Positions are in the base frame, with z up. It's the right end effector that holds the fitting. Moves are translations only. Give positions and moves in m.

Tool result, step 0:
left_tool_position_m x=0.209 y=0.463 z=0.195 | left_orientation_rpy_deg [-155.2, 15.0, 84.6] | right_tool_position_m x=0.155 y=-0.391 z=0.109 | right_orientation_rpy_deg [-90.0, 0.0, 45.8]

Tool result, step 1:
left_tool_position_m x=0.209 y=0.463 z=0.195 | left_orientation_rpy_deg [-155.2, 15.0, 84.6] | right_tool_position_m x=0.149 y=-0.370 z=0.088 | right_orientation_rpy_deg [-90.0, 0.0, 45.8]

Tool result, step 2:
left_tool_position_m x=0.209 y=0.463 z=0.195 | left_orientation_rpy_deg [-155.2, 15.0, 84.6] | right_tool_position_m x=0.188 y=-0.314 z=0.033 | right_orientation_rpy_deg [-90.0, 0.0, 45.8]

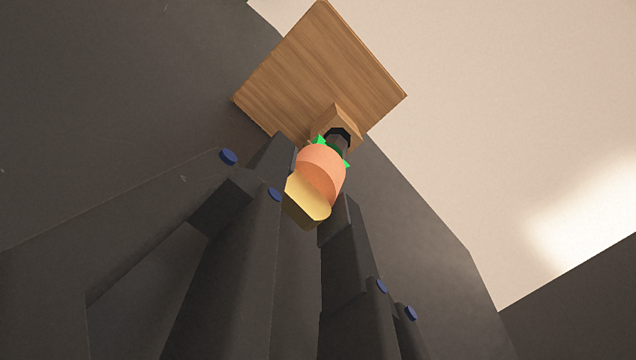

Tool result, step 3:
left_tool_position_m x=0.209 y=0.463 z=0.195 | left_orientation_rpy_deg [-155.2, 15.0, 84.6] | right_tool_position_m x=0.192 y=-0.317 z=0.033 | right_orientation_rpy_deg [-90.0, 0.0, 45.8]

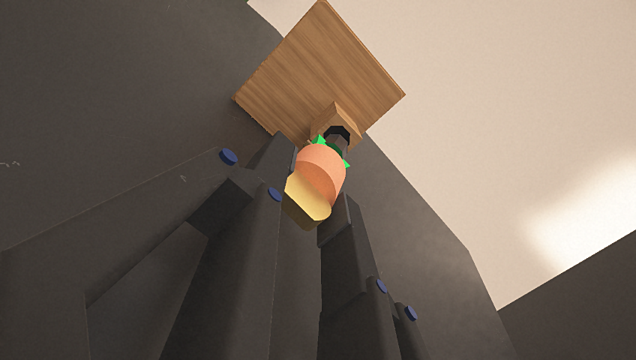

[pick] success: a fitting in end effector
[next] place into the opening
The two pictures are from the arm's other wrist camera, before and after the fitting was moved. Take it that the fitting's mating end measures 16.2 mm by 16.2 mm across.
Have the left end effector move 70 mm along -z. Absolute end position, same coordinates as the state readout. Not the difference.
x=0.209 y=0.463 z=0.125
